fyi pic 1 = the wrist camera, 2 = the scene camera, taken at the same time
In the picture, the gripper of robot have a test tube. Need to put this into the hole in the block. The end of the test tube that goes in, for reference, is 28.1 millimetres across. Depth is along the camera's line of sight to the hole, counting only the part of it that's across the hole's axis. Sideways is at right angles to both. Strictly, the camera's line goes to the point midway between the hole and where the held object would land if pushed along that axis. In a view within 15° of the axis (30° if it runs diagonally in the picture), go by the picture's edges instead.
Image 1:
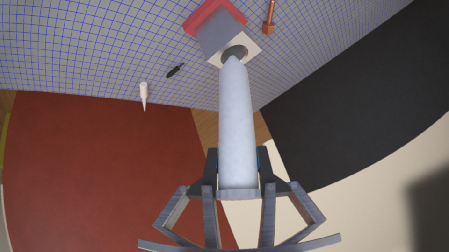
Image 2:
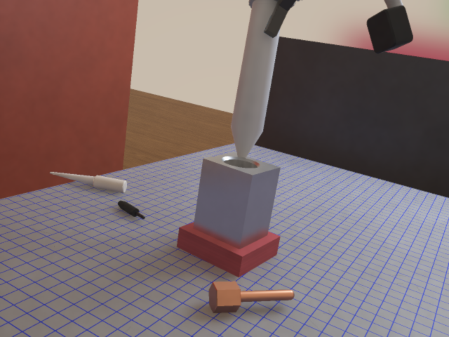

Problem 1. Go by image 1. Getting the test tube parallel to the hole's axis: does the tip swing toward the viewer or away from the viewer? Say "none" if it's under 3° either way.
toward

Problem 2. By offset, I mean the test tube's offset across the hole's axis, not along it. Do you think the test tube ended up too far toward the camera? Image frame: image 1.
Yes

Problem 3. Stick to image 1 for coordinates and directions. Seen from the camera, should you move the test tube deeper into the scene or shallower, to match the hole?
Deeper

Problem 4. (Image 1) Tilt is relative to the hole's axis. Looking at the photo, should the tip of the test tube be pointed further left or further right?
It should be pointed further left.

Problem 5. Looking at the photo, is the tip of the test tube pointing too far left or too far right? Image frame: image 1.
It's pointing too far right.

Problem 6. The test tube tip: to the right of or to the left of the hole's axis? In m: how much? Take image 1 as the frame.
left, 0.003 m

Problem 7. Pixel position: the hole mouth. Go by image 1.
(234, 55)

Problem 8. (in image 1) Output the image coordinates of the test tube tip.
(232, 57)

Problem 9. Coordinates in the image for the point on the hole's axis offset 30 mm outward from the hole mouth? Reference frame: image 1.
(245, 75)

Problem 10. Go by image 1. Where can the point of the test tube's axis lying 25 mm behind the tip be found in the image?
(233, 73)

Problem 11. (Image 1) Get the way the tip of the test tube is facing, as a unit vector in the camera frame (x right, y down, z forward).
[-0.01, -0.88, 0.47]

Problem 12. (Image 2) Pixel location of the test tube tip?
(241, 157)

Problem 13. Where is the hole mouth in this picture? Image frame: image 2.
(240, 162)

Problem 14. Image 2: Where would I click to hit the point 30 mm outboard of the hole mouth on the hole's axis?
(246, 127)

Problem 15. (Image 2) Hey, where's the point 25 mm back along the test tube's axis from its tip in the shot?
(246, 129)

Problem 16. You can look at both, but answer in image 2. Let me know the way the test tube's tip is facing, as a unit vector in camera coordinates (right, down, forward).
[-0.17, 0.98, -0.08]

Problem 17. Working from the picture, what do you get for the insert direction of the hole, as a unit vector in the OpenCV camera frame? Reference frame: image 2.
[-0.15, 0.95, 0.27]

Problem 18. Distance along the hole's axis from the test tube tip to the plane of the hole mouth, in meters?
0.003 m

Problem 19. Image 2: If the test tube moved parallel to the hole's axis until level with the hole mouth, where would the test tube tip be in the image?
(241, 161)

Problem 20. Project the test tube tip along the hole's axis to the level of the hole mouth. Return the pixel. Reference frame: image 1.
(231, 55)
